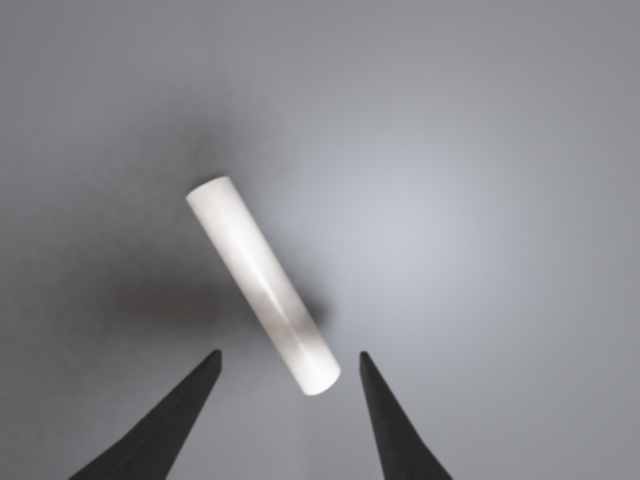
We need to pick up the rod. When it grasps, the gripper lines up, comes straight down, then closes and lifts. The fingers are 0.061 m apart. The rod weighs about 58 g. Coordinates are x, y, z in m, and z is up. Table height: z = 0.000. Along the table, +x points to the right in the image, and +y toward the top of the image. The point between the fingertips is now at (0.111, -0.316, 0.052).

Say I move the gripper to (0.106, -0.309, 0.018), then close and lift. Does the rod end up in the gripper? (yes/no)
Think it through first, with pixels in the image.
Open fingertips: (230, 316) and (340, 318)
Their height above the table: 0.018 m
Way in: clear.
The fingers overlap it by 0.007 m from their tips.
They meet a corner or a slope.
That's too steep for friction to hold.
Answer: no

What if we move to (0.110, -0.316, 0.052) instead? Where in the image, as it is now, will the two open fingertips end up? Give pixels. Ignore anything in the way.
(219, 359) and (356, 361)

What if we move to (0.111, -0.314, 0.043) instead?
(227, 346) and (356, 347)
